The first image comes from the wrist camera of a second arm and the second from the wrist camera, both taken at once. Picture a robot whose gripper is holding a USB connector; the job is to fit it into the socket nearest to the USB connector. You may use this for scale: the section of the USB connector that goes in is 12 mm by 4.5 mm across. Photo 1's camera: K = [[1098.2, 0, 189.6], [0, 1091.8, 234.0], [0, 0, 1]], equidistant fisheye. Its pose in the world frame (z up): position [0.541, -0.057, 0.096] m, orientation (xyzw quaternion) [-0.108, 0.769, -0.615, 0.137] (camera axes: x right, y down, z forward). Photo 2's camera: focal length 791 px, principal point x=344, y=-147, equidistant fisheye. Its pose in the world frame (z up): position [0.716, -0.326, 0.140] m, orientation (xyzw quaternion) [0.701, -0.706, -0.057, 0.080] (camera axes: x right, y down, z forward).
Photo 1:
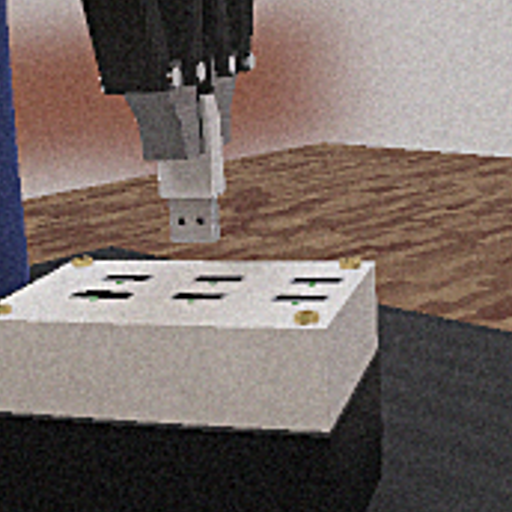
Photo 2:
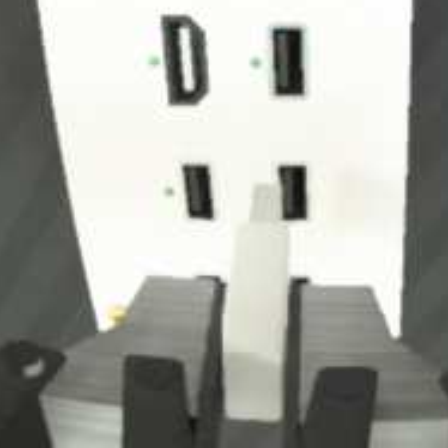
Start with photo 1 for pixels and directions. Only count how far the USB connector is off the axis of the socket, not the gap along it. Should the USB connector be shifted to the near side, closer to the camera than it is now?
No
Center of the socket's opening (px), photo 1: x=219, y=279
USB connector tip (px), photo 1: x=196, y=240
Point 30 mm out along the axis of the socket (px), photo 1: x=210, y=166
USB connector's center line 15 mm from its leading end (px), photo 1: x=191, y=183
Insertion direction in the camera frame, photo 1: [0.08, 0.98, 0.21]
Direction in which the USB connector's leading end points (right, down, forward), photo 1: [0.08, 0.98, 0.21]
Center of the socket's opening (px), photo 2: x=293, y=193
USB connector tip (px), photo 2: x=267, y=212
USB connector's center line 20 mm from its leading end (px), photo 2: x=260, y=295
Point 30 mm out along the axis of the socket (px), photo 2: x=288, y=310
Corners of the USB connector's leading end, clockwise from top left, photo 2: x=253, y=182, x=281, y=183, x=280, y=241, x=253, y=240
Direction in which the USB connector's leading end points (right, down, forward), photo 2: [-0.03, -0.19, 0.98]
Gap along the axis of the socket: 1.1 cm
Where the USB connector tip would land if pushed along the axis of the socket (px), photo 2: x=270, y=174
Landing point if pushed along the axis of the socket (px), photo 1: x=199, y=282
